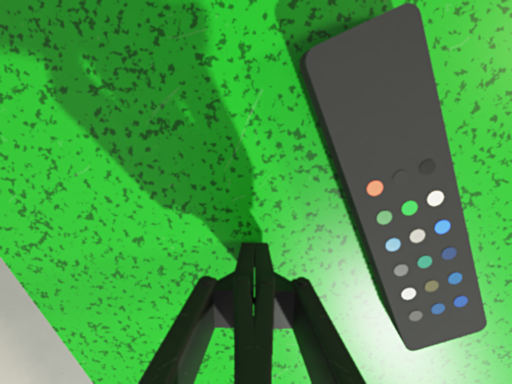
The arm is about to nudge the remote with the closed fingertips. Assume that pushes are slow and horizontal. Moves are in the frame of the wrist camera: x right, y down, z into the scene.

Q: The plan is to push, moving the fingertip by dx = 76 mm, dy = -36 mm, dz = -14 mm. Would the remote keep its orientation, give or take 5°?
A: No.

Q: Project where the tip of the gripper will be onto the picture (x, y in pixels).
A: (404, 192)

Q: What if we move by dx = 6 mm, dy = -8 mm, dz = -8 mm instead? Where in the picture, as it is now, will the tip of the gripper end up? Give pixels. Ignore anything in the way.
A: (266, 247)

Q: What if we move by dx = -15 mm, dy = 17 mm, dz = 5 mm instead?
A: (227, 286)

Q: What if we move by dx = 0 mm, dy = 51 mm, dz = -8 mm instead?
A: (254, 358)

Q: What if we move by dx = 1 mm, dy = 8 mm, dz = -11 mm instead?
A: (256, 278)

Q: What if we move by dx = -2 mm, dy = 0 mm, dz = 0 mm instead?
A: (250, 258)
